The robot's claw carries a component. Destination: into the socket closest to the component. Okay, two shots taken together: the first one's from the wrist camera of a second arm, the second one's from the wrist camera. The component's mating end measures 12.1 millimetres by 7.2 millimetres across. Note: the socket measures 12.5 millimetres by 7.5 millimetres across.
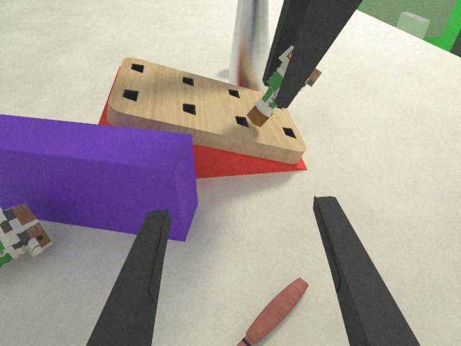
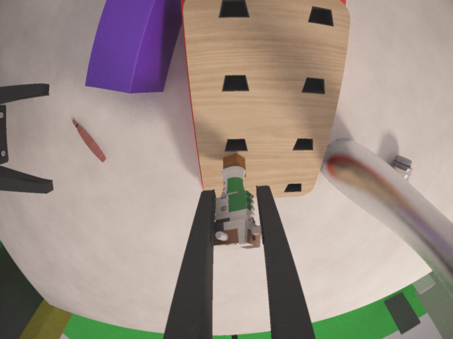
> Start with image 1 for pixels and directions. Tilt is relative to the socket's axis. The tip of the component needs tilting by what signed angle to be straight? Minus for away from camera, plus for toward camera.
-7°
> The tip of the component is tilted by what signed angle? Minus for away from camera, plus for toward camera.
+7°
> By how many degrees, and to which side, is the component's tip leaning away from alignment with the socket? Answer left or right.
17 degrees, left
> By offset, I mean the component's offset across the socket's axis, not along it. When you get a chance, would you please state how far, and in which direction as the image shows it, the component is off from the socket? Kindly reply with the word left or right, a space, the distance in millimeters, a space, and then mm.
right 6.8 mm
